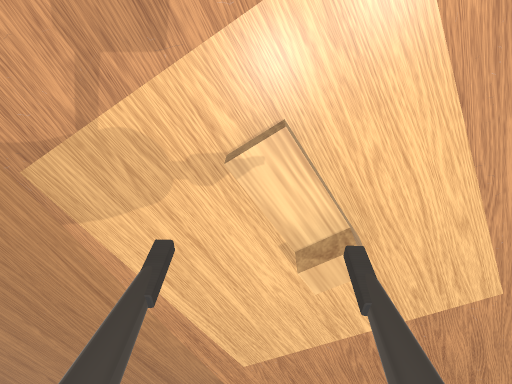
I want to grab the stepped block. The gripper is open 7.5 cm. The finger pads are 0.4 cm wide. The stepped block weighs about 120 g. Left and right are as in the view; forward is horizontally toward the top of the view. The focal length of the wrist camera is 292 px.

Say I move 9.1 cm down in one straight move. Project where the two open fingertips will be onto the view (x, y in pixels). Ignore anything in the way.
(208, 155) and (314, 158)

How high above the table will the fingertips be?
4.1 cm

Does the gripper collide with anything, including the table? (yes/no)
no

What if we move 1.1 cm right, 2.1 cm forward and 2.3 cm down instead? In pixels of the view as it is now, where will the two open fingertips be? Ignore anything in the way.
(203, 179) and (363, 184)

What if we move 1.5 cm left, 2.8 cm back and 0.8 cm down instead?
(158, 273) and (303, 278)

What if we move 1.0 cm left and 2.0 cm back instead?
(160, 276) and (315, 281)

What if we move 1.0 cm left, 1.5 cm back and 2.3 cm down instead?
(172, 234) and (311, 239)
